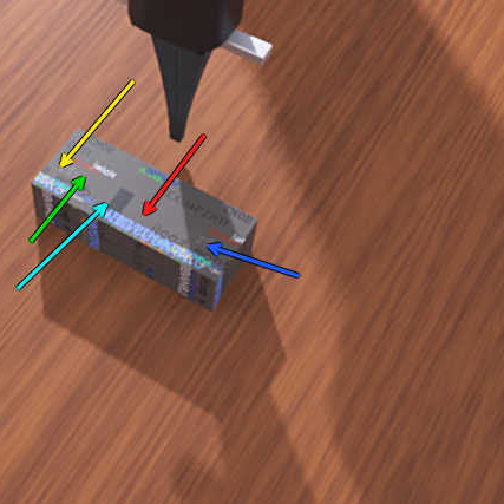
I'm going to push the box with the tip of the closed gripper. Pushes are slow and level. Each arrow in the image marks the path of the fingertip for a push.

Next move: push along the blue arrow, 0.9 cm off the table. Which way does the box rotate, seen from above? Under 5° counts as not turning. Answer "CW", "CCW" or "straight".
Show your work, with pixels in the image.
The push goes from (297, 275) to (209, 246).
In the image, it goes mostly left.
The center of mass is at (142, 217). Projected to the push's height, it's at (142, 223).
The push's line passes through the center of mass.
Pushing left, through the center of mass, slides it with almost no turn.
Answer: straight
